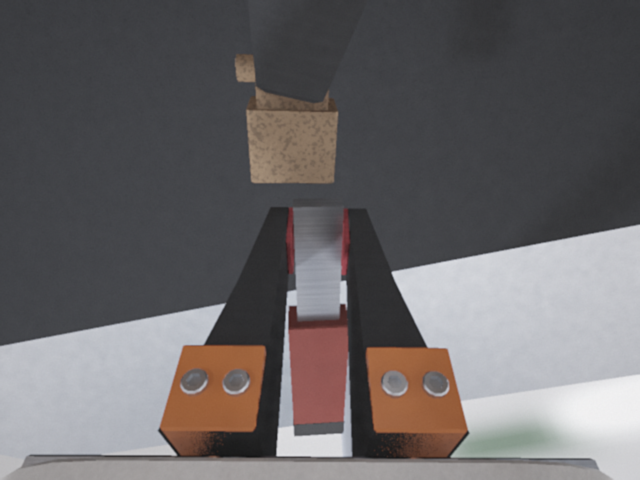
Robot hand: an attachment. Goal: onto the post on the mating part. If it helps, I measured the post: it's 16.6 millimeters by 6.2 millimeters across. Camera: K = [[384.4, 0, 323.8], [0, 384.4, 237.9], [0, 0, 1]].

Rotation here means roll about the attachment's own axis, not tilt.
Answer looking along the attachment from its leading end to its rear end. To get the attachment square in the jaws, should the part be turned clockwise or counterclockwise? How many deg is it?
Counterclockwise, 5°

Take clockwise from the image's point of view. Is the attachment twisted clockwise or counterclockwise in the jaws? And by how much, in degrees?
Counterclockwise, 5°
